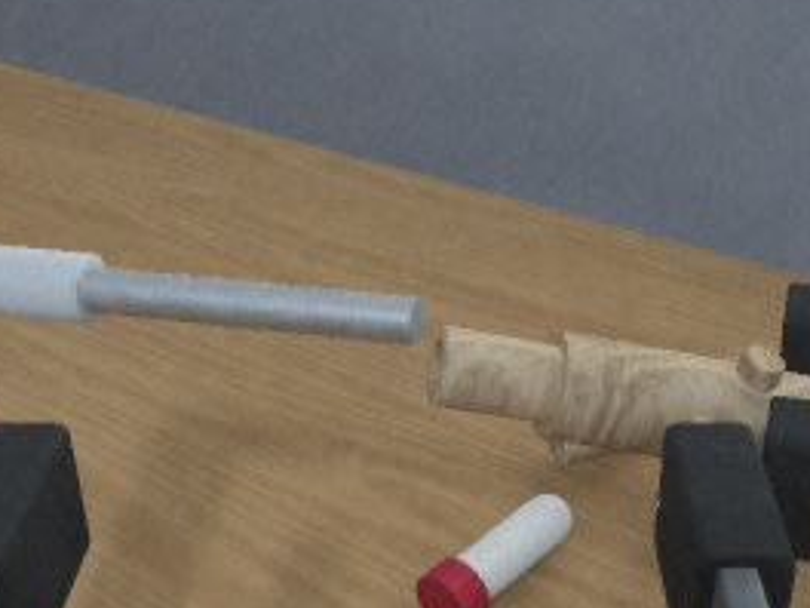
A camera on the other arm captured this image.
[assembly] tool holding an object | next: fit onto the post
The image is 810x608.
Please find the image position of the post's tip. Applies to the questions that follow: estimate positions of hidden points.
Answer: [417, 321]

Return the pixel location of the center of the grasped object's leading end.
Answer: [435, 365]

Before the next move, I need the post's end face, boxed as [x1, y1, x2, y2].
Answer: [409, 297, 424, 345]

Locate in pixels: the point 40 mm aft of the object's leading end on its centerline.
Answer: [722, 413]

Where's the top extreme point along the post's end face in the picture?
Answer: [419, 297]

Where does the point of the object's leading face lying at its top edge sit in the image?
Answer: [442, 324]

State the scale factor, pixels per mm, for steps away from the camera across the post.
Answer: 2.4

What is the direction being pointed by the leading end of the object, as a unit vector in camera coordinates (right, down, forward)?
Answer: [-0.95, -0.15, -0.26]

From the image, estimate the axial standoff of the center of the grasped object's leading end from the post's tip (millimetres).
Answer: 2.5 mm

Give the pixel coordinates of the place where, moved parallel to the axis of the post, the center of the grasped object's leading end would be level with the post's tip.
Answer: [417, 363]

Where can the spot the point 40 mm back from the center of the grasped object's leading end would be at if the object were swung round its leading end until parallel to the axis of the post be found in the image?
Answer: [758, 399]

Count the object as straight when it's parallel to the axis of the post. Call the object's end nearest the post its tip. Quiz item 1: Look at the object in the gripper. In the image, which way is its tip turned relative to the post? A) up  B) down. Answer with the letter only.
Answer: A

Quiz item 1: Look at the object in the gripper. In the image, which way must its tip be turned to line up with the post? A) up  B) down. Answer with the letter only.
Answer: B

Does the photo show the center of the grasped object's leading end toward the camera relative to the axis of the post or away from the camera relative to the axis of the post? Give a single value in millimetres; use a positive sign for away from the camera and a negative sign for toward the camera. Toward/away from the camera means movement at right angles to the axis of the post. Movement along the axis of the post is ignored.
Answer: 1.7

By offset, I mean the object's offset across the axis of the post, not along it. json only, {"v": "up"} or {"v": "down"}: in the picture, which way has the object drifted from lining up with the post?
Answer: {"v": "down"}

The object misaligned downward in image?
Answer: Yes

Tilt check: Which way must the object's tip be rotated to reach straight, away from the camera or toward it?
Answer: The tip must be rotated 29° away from the camera.

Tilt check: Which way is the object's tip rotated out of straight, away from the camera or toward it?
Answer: The tip is rotated 29° toward the camera.
